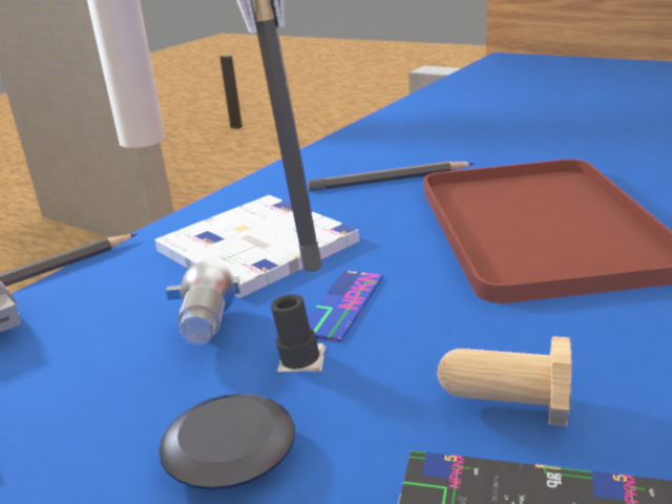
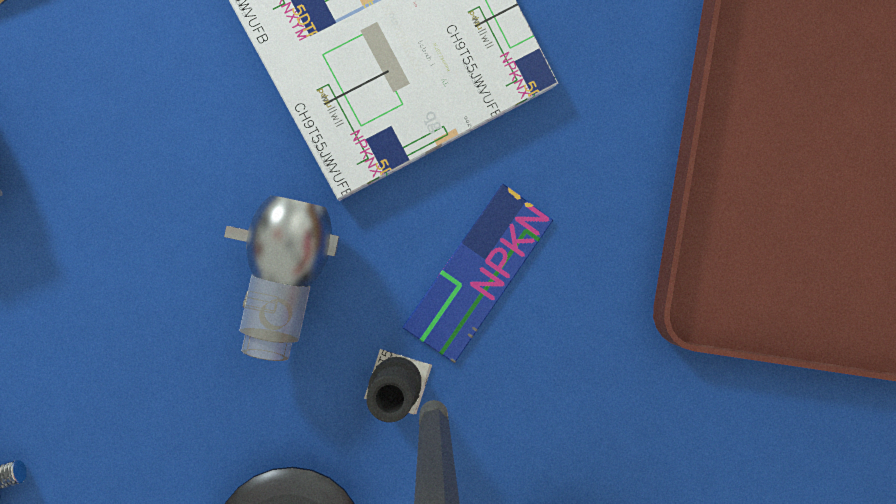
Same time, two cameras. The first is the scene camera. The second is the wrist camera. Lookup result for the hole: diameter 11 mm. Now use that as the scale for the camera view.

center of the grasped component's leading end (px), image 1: (312, 268)
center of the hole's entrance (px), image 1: (286, 302)
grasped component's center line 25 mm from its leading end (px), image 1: (304, 224)
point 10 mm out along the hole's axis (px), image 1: (282, 286)
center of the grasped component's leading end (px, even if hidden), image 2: (433, 413)
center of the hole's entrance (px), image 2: (389, 399)
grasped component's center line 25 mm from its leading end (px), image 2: (434, 430)
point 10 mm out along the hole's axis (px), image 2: (387, 405)
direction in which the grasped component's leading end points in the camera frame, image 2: [-0.03, 0.03, 1.00]
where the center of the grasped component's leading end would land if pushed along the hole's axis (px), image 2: (434, 403)
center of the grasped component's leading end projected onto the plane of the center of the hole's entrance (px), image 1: (318, 294)
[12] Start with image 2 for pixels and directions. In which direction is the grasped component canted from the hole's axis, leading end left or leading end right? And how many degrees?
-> 2° left
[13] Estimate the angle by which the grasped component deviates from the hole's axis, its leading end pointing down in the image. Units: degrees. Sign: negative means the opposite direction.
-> +2
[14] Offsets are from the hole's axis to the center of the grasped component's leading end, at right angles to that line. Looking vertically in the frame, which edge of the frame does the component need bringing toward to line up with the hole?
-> The top edge
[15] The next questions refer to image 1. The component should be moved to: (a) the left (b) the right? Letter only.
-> a
